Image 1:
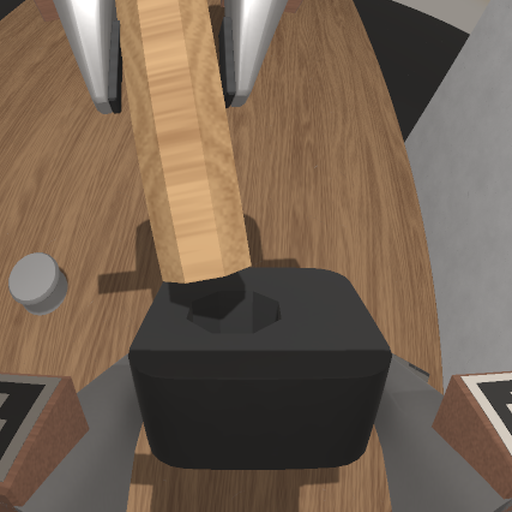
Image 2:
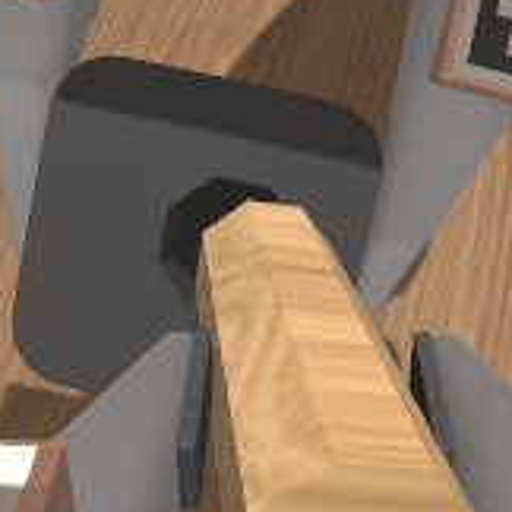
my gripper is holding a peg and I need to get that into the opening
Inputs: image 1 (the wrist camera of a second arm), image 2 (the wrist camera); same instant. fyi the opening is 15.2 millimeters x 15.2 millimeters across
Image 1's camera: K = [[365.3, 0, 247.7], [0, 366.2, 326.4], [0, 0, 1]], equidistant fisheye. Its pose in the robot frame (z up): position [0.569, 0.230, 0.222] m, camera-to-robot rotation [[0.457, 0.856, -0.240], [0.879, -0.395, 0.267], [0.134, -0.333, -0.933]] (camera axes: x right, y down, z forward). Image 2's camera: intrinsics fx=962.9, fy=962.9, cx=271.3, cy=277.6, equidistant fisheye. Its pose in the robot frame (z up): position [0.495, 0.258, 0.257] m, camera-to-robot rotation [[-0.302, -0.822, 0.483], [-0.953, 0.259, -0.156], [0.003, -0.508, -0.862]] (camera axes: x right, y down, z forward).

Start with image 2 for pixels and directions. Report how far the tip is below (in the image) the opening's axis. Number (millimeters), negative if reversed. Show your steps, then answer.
Tip at (263, 266), opening at (228, 248)
Gap along the axis ≈ 7.3 mm
Pushed straight in, it lands at (265, 255)
Its miss has a component of 6.8 px toward the bottom of the picture
Scale that way ≈ 8.85 px/mm
Offset = 6.8 / 8.85 = 0.8 mm
So: 0.8
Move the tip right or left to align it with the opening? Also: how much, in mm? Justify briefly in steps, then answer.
Tip at (263, 266), opening at (228, 248)
Gap along the axis ≈ 7.3 mm
Pushed straight in, it lands at (265, 255)
Its miss has a component of 36.1 px right
Scale that way ≈ 8.96 px/mm
Offset = 36.1 / 8.96 = 4.0 mm
So: 4.0 mm left
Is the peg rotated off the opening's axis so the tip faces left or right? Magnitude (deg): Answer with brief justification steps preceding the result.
Tip at (263, 266)
30 mm back along its center line: (305, 398)
If it were straight, that would be at (256, 337)
The difference has a component of 49.2 px right
At about 13.42 px/mm, that's 49.2 / 13.42 = 3.7 mm
Its rear end leans asin(3.7 / 30) = 7° that way, so its tip points left
So: 7° left
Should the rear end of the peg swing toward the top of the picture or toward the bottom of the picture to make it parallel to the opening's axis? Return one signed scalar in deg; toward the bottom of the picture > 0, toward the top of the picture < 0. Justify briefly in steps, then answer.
Tip at (263, 266)
30 mm back along its center line: (305, 398)
If it were straight, that would be at (256, 337)
The difference has a component of 62.6 px toward the bottom of the picture
At about 12.88 px/mm, that's 62.6 / 12.88 = 4.9 mm
Its rear end leans asin(4.9 / 30) = 9° that way, so its tip points toward the top of the picture
So: -9
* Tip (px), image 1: (207, 269)
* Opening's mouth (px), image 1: (234, 309)
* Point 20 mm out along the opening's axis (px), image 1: (232, 188)
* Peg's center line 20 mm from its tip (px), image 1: (184, 143)
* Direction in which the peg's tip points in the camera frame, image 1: [0.15, 0.92, 0.37]
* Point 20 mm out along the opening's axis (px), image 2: (217, 282)
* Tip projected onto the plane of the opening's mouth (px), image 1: (209, 310)
